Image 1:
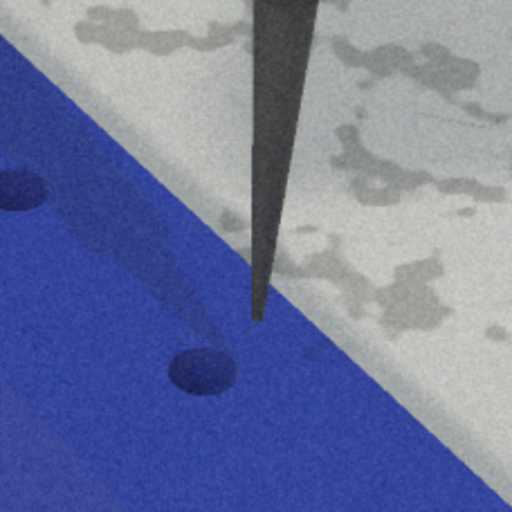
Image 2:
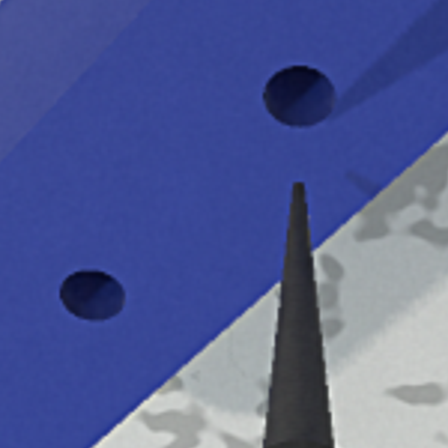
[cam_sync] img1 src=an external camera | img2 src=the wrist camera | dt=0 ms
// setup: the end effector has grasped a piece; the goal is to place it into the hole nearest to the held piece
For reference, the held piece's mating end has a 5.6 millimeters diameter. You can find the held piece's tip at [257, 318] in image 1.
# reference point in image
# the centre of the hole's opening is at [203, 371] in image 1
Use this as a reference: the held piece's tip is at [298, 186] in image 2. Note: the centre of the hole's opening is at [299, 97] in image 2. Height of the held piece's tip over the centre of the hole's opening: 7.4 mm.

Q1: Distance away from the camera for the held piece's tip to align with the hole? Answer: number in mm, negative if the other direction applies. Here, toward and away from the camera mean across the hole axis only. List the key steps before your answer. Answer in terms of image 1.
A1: Image 1: tip at [257, 318], hole at [203, 371]
Image 2: tip at [298, 186], hole at [299, 97]
Let g be the gap along the axis, d the offset away from image 1's camera, and s the offset to the right in image 1
s ≈ 4.5 mm
In image 1 it looks 5.0 mm out along the axis: 0.74 g + 0.67 d - 0.01 s = 5.0
In image 2 it looks 0.3 mm across the axis (right is positive): 0.98 d + 0.22 s = 0.3
Solving: g = 7.5 mm, d = -0.7 mm
Answer: 0.7
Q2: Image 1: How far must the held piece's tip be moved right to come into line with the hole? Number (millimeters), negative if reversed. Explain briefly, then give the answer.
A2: Tip at [257, 318], hole at [203, 371]
Gap along the axis ≈ 7.4 mm
Pushed straight in, it lands at [252, 379]
Its miss has a component of 49.8 px right
Scale that way ≈ 11.04 px/mm
Offset = 49.8 / 11.04 = 4.5 mm
Answer: -4.5
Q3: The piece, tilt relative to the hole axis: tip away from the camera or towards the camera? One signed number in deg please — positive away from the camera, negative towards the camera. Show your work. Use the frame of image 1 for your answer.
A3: If it were straight, the piece would be seen about 49° from end-on
It's seen about 51° from end-on
Its rear end leans 51 - 49 = 2° away from the camera, so its tip points towards the camera
Answer: -2
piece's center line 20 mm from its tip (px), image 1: [273, 137]
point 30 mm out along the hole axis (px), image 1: [220, 108]
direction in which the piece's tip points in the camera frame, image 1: [-0.02, 0.74, 0.67]
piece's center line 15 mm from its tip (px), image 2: [298, 294]
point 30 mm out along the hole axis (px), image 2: [288, 309]
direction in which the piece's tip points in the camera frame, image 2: [0.00, -0.64, 0.76]
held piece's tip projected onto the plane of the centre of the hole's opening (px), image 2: [301, 139]
